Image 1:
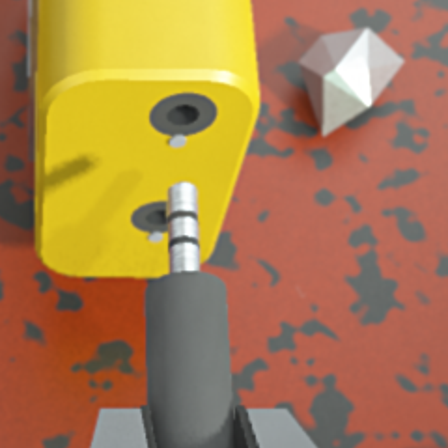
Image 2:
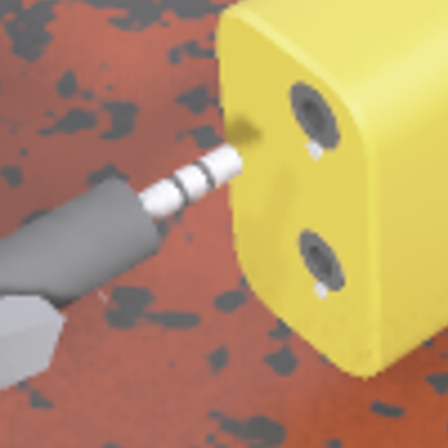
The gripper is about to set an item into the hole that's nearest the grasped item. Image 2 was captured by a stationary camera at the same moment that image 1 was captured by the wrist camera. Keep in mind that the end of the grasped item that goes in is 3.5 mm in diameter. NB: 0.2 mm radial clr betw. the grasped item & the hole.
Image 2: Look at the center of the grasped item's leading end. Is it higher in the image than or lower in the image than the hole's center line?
higher

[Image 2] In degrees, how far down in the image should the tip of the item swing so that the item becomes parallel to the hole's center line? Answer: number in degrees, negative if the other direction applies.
-1

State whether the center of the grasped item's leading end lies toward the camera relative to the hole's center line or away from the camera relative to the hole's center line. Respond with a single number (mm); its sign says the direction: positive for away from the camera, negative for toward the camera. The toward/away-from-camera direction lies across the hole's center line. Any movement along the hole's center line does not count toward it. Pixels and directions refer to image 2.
0
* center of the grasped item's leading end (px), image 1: [181, 188]
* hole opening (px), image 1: [183, 115]
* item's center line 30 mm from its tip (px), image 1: [189, 421]
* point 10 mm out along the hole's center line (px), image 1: [187, 183]
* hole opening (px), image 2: [314, 116]
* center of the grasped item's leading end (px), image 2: [235, 157]
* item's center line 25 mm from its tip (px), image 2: [47, 265]
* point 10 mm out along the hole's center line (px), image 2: [245, 158]
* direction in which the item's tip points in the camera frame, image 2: [0.73, -0.54, 0.42]
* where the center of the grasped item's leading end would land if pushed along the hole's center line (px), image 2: [310, 112]
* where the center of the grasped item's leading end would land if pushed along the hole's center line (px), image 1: [177, 114]
